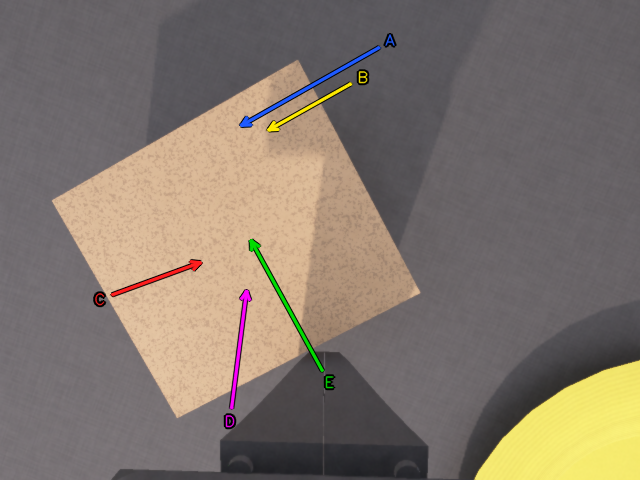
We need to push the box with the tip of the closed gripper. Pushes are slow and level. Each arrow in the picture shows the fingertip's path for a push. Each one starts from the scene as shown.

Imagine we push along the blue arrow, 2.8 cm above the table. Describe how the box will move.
It slides, and turns counterclockwise by about 25° (seen from above).

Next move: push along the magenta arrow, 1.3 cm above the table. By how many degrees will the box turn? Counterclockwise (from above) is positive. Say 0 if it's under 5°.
-10
